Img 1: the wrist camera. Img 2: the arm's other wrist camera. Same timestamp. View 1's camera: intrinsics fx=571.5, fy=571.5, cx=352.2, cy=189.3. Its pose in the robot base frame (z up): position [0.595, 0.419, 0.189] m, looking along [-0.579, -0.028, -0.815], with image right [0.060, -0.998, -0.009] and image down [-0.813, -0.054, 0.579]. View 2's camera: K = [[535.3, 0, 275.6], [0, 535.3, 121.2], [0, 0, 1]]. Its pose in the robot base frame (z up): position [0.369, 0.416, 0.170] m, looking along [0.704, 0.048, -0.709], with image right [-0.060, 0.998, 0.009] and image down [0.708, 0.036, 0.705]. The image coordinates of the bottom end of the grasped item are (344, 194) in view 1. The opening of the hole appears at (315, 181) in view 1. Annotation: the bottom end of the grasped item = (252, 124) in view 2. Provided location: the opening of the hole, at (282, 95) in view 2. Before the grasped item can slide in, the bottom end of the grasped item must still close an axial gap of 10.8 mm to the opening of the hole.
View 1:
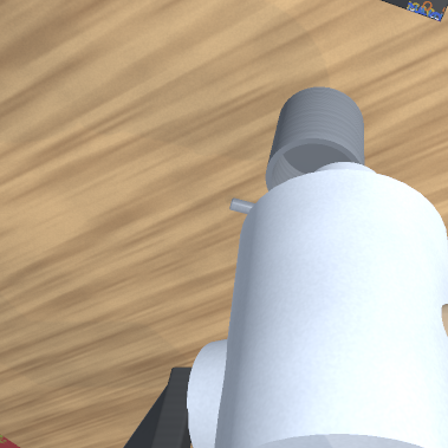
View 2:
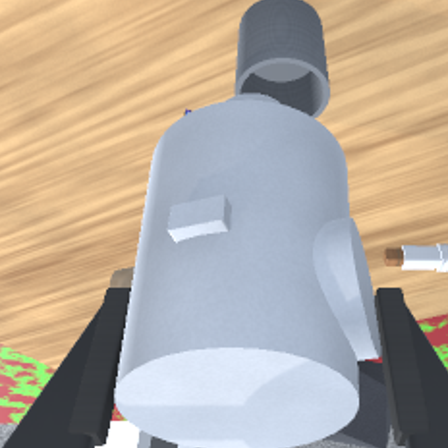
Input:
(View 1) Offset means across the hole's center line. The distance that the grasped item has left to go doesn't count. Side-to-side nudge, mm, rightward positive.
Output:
-10 mm
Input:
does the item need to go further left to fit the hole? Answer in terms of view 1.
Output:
yes
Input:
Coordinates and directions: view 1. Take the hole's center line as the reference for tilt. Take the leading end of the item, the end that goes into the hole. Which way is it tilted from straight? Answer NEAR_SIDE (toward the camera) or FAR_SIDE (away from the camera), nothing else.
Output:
NEAR_SIDE
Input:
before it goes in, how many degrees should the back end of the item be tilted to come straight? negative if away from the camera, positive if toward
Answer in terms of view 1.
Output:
+5°
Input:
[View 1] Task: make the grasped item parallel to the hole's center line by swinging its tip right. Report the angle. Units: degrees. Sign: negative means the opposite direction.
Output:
1
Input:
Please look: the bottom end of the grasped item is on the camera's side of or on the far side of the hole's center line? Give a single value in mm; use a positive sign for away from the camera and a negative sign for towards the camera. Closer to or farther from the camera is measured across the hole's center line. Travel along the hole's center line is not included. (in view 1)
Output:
-3
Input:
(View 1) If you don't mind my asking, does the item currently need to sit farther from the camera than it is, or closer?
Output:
farther
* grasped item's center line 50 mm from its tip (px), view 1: (342, 331)
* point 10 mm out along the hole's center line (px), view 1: (313, 199)
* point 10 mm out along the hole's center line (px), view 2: (282, 116)
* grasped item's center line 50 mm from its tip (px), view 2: (245, 252)
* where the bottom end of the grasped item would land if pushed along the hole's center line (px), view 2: (253, 101)
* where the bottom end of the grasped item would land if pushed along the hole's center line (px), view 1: (345, 174)
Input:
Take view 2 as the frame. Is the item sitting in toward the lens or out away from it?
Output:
out
